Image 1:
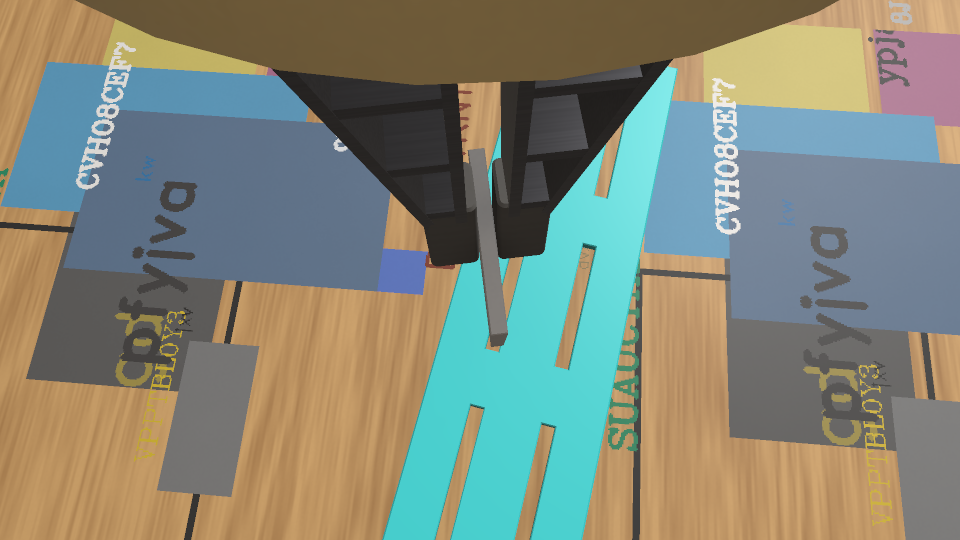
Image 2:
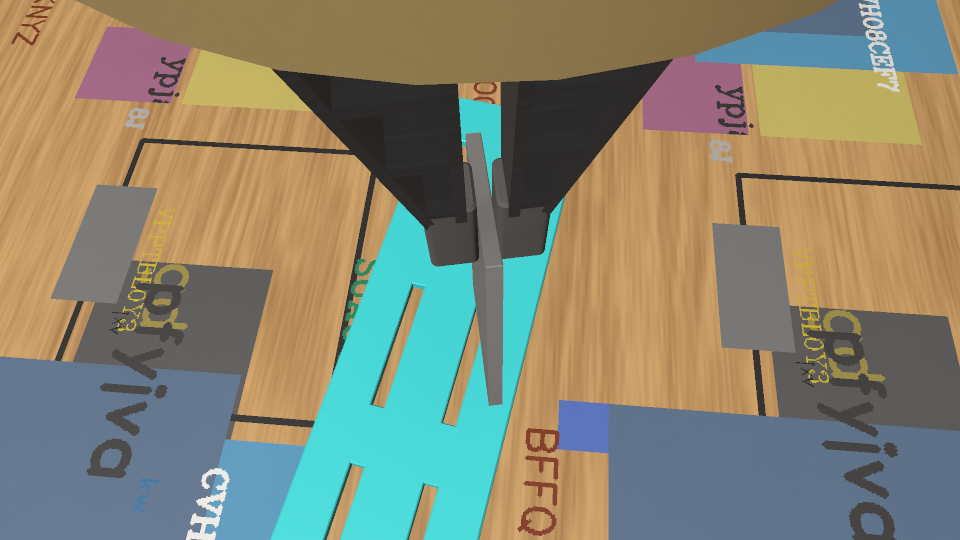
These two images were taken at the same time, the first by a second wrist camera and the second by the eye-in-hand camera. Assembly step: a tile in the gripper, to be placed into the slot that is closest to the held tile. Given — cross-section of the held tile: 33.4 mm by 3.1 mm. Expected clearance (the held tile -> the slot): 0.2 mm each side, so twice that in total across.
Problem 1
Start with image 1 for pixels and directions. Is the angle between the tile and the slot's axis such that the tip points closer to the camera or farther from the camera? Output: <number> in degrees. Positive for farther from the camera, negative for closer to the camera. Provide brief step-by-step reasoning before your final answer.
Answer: If it were straight, the tile would be seen about 18° from end-on
It's seen about 8° from end-on
Its top leans 18 - 8 = 10° closer to the camera, so its tip points farther from the camera
Final answer: 10
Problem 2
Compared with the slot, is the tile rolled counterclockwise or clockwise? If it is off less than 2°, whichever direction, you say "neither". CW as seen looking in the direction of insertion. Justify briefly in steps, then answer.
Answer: Across its tip, its midline runs from (482, 279) to (494, 277)
Matched to the slot, that would run from (482, 277) to (494, 280)
So it's rolled about 22° counterclockwise
Final answer: Counterclockwise
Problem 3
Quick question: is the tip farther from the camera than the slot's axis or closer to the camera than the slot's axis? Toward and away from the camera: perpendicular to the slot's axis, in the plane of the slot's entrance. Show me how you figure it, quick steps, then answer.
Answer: Image 1: tip at (488, 278), slot at (508, 288)
Image 2: tip at (486, 341), slot at (467, 359)
Let g be the gap along the axis, d the offset away from image 1's camera, and s the offset to the right in image 1
s ≈ -5.0 mm
In image 1 it looks 2.0 mm out along the axis: 0.29 g + 0.95 d + 0.04 s = 2.0
In image 2 it looks 3.6 mm out along the axis: 0.35 g - 0.93 d + 0.13 s = 3.6
Solving: g = 10.1 mm, d = -0.8 mm
Final answer: Closer
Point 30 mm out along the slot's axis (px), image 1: (510, 248)
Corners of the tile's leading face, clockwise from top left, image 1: (474, 213), (486, 212), (503, 345), (490, 347)
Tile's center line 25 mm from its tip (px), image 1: (488, 262)
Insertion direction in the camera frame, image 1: [0.02, 0.32, 0.95]
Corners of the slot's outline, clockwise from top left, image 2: (478, 298), (491, 301), (455, 425), (441, 422)
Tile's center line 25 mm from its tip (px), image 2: (485, 278)
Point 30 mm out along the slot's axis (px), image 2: (462, 309)
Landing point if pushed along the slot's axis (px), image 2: (487, 356)
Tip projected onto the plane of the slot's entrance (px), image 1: (488, 290)
